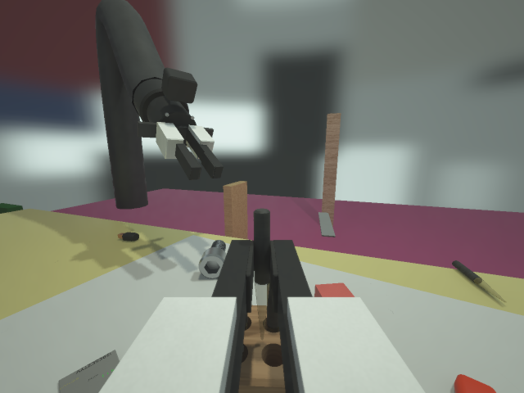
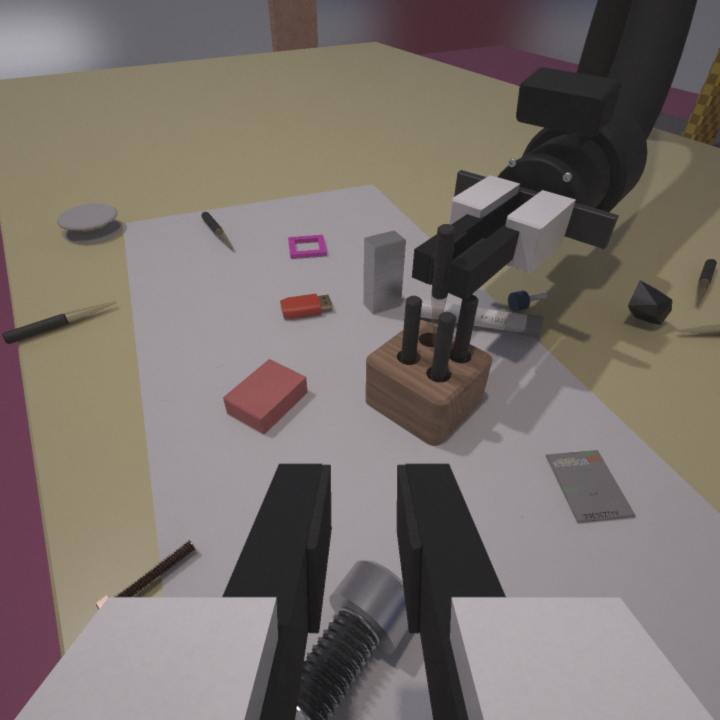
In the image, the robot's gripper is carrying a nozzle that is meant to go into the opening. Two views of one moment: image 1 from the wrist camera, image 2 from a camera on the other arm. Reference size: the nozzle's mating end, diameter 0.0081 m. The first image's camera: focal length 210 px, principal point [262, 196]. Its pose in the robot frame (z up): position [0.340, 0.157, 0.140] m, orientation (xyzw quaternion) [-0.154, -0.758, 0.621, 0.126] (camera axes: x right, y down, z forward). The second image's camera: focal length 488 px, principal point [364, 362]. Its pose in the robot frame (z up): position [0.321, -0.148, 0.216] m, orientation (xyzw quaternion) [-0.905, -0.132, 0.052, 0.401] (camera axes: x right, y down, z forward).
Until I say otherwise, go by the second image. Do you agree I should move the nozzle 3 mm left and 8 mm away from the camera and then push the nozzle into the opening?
Not yet. Swing the nozzle's upper end 3° away from the camera, pivoting on its leading end. Then make that move, and guide it straight in.
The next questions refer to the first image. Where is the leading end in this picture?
[262, 338]
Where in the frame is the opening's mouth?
[273, 354]
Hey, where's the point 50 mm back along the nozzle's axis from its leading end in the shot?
[261, 253]
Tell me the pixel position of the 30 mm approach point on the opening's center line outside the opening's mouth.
[274, 304]
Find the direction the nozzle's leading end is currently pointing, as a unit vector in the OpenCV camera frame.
[0.00, 0.99, 0.14]
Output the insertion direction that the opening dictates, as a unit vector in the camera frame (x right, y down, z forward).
[0.00, 0.98, 0.20]
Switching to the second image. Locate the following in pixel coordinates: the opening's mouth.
[430, 339]
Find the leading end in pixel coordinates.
[434, 344]
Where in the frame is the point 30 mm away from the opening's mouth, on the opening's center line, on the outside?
[435, 297]
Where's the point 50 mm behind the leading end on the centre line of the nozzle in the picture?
[442, 269]
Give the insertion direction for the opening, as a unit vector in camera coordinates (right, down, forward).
[-0.01, 0.74, 0.67]
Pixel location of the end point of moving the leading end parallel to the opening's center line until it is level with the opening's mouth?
[433, 349]
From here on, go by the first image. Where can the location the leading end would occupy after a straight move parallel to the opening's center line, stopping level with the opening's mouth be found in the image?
[262, 344]
